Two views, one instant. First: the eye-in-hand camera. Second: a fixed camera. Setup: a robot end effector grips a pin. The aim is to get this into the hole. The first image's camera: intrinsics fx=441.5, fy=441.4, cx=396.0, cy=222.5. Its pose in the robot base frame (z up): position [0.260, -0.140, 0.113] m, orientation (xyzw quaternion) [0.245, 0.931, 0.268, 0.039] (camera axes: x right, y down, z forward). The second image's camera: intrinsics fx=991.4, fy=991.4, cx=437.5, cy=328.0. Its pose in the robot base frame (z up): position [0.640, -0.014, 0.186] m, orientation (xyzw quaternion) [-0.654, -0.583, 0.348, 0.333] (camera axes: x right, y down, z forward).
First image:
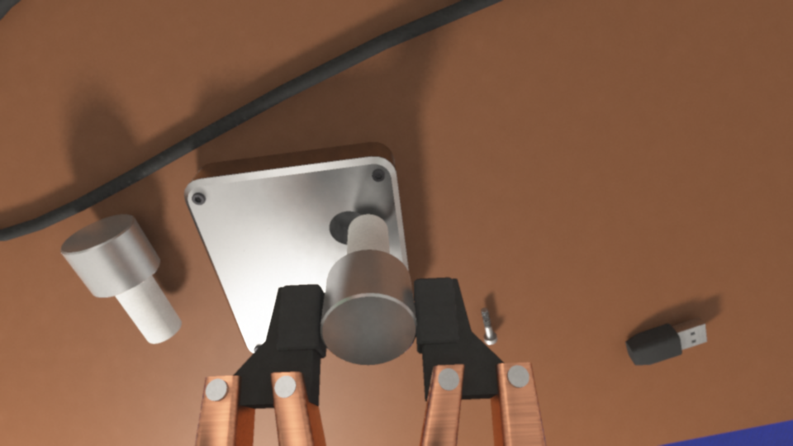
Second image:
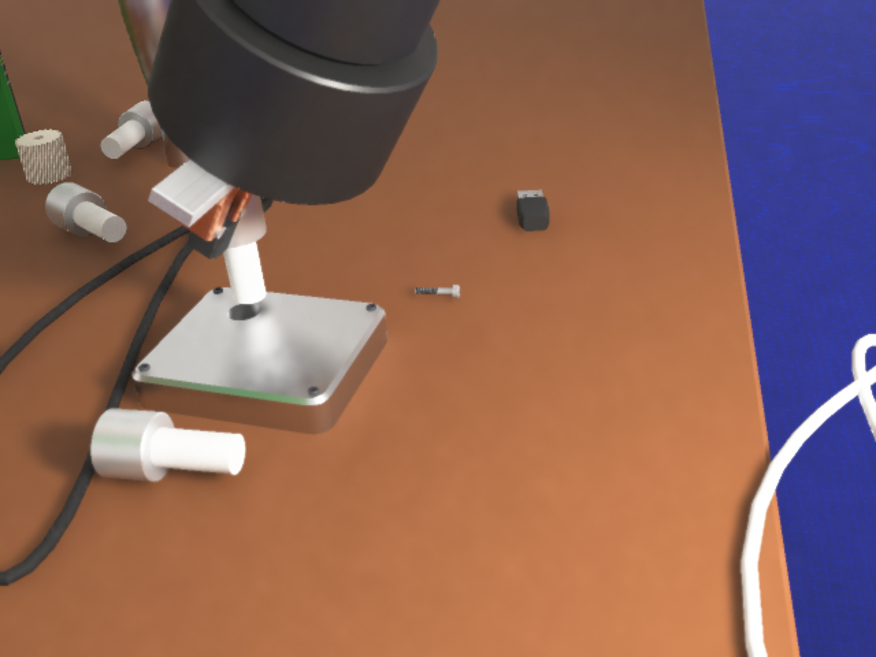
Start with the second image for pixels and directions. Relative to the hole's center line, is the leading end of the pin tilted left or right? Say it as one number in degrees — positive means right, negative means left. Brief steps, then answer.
Leading end at [249, 295]
20 mm back along its center line: [240, 250]
If it were straight, that would be at [240, 250]
The difference has a component of 0.6 px left
At about 2.65 px/mm, that's 0.6 / 2.65 = 0.2 mm
Its rear end leans asin(0.2 / 20) = 1° that way, so its leading end points right
So: 1

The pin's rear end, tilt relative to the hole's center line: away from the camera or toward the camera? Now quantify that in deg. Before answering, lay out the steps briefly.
If it were straight, the pin would be seen about 61° from end-on
It's seen about 62° from end-on
Its rear end leans 62 - 61 = 1° away from the camera, so its leading end points toward the camera
So: away, 1°

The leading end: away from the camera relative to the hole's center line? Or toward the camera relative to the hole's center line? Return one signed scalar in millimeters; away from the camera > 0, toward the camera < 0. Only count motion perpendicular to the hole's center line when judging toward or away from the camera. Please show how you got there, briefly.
The second image: leading end at [249, 295], hole at [243, 311]
The first image: leading end at [368, 231], hole at [349, 228]
Let g be the gap along the axis, d the offset away from the second image's camera, and s the offset to the right in the second image
s ≈ 3.4 mm
In the second image it looks 5.7 mm out along the axis: 0.87 g + 0.5 d = 5.7
In the first image it looks 0.7 mm out along the axis: 0.53 g - 0.6 d + 0.6 s = 0.7
Solving: g = 3.5 mm, d = 5.3 mm
So: 5.3

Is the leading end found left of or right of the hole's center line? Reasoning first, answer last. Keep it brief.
Leading end at [249, 295], hole at [243, 311]
Gap along the axis ≈ 3.5 mm
Pushed straight in, it lands at [251, 303]
Its miss has a component of 8.7 px right
Scale that way ≈ 2.59 px/mm
Offset = 8.7 / 2.59 = 3.4 mm
So: right
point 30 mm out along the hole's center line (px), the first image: [345, 287]
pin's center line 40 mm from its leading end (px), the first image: [369, 317]
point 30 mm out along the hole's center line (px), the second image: [230, 243]
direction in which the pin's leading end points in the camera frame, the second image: [0.08, 0.85, 0.53]
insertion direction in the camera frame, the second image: [0.07, 0.84, 0.54]
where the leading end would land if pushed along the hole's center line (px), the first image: [368, 226]
